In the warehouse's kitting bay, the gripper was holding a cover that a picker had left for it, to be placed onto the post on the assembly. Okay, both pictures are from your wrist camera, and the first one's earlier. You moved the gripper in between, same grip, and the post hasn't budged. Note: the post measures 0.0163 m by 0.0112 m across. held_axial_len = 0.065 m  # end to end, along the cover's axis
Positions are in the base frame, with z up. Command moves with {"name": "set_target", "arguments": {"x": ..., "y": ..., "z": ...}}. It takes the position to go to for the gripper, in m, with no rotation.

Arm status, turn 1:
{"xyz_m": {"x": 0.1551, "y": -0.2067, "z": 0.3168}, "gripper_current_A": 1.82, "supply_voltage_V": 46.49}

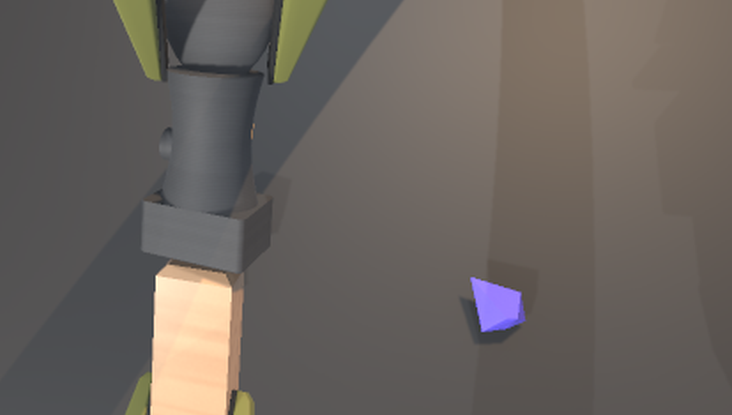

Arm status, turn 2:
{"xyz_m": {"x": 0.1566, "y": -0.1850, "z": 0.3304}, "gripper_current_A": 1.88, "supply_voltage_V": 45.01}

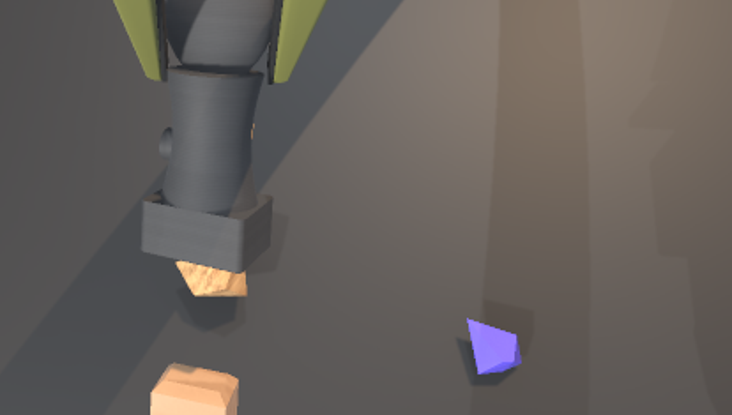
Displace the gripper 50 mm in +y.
{"name": "set_target", "arguments": {"x": 0.1566, "y": -0.1350, "z": 0.3304}}

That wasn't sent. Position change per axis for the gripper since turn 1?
{"x": 0.0015, "y": 0.0217, "z": 0.0136}

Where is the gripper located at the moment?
{"x": 0.1566, "y": -0.1850, "z": 0.3304}
